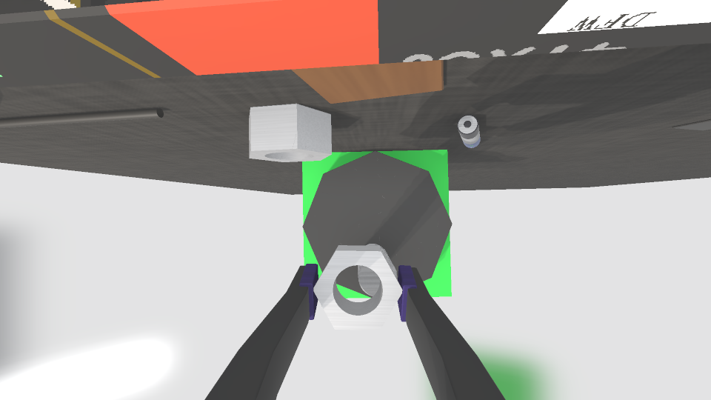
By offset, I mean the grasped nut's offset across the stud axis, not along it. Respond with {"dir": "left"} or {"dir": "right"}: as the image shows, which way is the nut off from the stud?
{"dir": "left"}
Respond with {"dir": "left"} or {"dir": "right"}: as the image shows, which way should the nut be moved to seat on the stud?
{"dir": "right"}
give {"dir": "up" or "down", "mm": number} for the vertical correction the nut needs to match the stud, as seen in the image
{"dir": "down", "mm": 1}
